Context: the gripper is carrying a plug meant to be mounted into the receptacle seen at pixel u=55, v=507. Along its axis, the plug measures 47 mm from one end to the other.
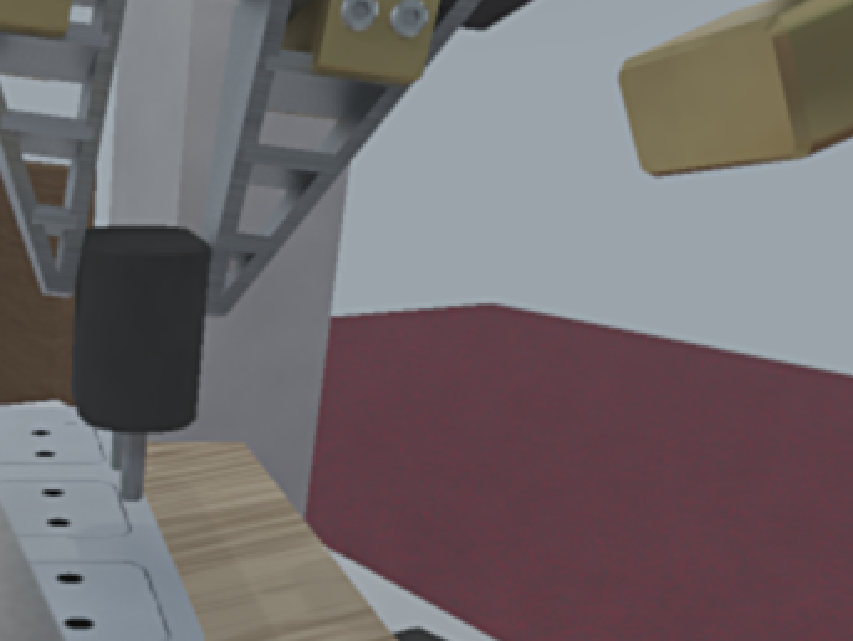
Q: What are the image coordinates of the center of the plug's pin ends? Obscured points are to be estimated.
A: [126, 483]
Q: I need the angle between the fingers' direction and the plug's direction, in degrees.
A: 15
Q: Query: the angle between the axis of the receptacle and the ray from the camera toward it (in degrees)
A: 71
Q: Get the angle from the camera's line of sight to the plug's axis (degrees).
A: 72
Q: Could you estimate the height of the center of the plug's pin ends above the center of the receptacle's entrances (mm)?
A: 10.2
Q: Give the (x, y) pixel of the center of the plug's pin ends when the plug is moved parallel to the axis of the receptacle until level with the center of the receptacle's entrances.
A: [123, 532]
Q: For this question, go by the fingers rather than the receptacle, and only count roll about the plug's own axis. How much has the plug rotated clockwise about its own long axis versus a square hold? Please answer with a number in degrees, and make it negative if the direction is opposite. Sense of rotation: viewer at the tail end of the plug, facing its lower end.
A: 0
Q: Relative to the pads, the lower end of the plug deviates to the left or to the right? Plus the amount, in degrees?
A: 8 degrees right
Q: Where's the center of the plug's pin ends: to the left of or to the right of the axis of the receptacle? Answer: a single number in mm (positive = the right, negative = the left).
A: 13.9
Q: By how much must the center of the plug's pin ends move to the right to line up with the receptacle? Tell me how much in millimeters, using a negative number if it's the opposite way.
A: -13.9
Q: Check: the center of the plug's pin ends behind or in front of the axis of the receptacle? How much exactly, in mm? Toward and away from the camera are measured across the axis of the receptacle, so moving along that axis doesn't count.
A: 13.8 mm in front
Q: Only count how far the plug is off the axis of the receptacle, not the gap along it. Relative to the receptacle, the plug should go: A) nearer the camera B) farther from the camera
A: B
